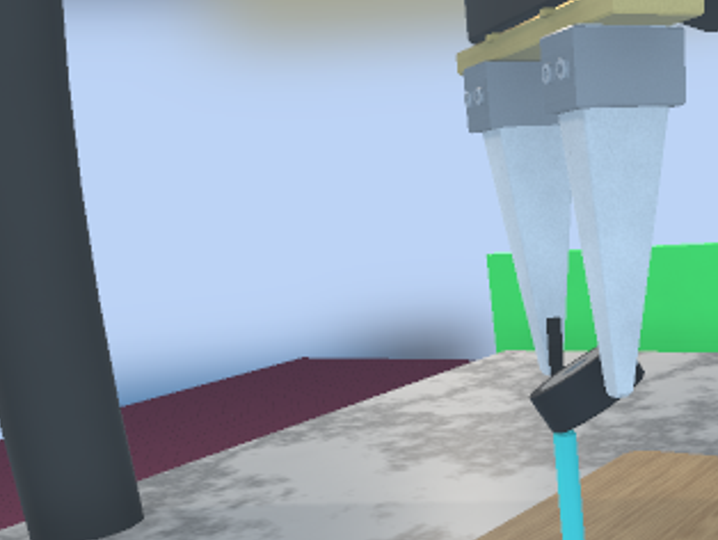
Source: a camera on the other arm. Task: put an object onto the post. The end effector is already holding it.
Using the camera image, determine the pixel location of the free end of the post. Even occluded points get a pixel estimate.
[564, 430]
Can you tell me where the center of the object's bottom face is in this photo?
[599, 403]
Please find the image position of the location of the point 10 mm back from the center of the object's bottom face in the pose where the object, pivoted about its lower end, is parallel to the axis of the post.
[597, 369]
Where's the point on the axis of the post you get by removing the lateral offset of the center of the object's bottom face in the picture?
[562, 405]
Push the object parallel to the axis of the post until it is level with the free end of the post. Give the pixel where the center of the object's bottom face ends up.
[601, 429]
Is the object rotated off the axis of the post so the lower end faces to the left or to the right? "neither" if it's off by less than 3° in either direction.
right
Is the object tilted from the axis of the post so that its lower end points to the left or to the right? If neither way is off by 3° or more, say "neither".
right
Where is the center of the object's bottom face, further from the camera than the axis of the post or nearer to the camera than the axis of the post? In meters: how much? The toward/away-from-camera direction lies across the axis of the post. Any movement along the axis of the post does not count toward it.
Unclear from this view: probably between 0.0110 m nearer and 0.0010 m further. I'd look again from closer, or from another side.
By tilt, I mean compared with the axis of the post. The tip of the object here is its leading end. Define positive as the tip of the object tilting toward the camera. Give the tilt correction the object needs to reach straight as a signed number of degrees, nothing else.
-3.7
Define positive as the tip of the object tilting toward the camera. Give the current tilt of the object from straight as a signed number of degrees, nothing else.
3.7
